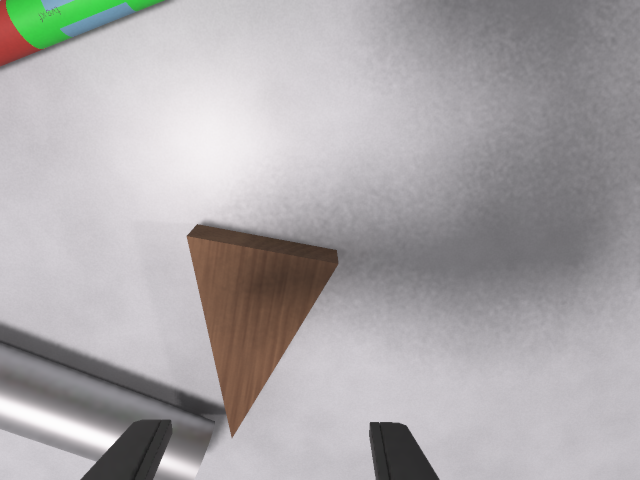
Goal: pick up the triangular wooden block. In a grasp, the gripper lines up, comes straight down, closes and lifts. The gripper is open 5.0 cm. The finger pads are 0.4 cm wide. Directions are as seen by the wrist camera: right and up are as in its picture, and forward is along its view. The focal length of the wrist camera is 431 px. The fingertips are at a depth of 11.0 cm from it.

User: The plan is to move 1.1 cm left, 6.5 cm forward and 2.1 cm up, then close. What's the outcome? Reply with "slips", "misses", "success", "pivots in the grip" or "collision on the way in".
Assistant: success

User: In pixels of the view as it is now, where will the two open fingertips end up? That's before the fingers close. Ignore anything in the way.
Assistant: [200, 305] and [324, 307]

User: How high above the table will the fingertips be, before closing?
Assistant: 0.8 cm
